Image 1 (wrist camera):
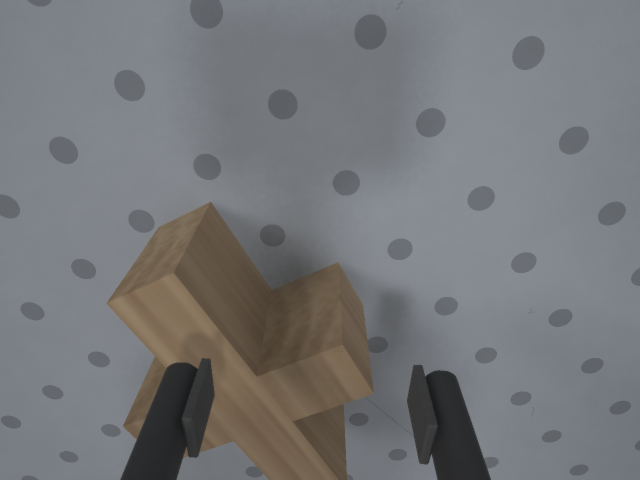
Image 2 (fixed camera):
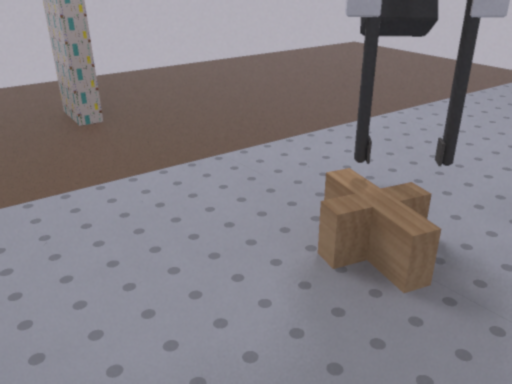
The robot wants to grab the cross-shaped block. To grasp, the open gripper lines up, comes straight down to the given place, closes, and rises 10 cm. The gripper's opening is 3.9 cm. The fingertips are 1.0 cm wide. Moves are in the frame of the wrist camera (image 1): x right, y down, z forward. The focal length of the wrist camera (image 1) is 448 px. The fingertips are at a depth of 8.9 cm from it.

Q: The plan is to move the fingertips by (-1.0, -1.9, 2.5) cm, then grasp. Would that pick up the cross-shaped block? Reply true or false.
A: false

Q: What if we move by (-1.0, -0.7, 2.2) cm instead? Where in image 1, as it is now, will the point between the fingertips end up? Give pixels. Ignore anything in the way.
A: (273, 323)
